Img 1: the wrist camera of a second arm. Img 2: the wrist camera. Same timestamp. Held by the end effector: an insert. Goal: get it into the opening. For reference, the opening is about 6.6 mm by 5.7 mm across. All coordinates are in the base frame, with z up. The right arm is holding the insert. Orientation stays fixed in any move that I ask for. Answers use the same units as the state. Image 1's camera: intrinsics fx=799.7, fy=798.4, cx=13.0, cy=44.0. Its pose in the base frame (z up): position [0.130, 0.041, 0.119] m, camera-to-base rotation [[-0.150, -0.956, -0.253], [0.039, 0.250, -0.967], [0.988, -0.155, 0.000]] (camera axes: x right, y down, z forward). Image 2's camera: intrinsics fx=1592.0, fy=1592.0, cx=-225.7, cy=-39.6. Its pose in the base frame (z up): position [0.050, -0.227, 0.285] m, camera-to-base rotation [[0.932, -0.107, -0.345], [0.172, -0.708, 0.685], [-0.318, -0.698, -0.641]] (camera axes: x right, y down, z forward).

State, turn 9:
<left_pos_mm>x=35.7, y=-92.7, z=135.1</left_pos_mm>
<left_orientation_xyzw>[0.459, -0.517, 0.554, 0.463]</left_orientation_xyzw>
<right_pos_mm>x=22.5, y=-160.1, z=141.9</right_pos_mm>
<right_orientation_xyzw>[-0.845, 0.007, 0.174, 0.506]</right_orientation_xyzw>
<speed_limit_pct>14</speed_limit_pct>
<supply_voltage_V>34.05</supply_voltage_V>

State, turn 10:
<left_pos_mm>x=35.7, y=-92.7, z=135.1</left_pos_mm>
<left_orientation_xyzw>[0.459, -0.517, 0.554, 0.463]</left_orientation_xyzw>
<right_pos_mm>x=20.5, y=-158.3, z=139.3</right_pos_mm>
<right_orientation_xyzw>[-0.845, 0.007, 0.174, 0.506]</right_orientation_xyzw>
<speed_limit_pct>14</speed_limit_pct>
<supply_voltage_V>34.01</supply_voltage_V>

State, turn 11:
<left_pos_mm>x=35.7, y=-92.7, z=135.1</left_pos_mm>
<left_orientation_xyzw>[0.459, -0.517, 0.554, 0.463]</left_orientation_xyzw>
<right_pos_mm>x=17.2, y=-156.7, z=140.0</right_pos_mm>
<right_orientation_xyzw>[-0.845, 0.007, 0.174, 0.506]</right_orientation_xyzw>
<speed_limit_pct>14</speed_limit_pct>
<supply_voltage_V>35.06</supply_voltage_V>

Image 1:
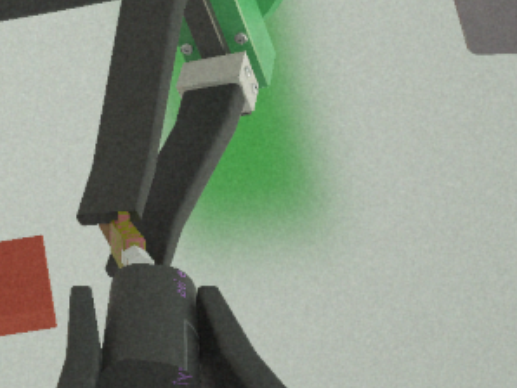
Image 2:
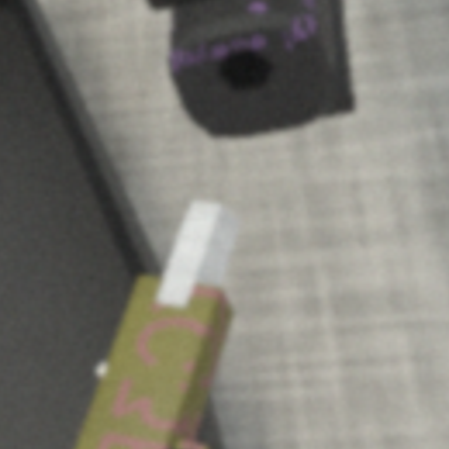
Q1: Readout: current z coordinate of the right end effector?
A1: 140.0
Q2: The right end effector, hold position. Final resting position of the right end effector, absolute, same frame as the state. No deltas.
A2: x=17.2, y=-156.7, z=140.0
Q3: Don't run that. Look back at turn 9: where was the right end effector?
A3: x=22.5, y=-160.1, z=141.9
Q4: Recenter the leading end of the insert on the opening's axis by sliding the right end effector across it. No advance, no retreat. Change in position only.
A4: x=3.9, y=1.2, z=5.3
